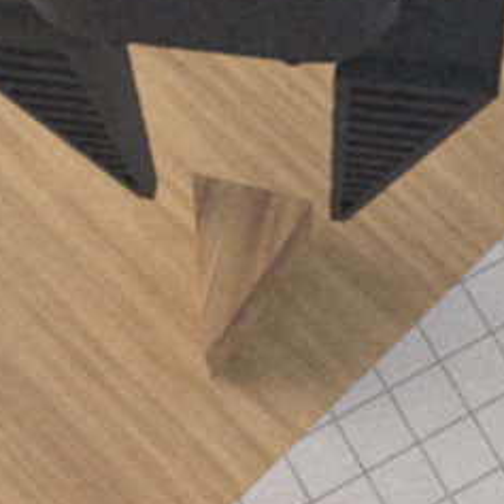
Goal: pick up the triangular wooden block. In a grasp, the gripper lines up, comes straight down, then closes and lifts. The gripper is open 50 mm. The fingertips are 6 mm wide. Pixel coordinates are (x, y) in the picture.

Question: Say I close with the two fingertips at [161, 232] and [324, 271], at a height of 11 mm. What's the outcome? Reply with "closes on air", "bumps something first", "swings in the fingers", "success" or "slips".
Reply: success
